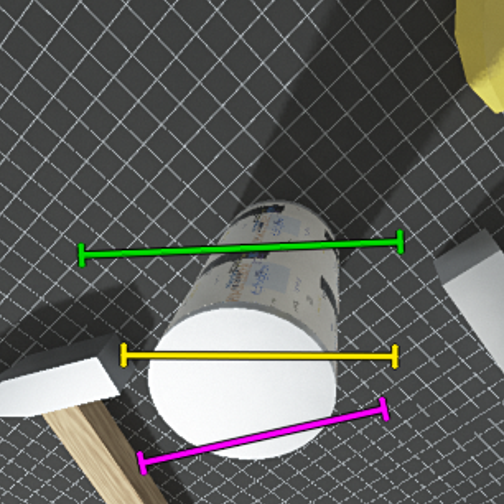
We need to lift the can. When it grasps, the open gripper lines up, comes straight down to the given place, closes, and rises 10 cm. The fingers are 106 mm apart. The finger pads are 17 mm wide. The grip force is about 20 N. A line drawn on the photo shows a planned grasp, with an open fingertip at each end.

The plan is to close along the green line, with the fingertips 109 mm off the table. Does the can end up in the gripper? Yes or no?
No
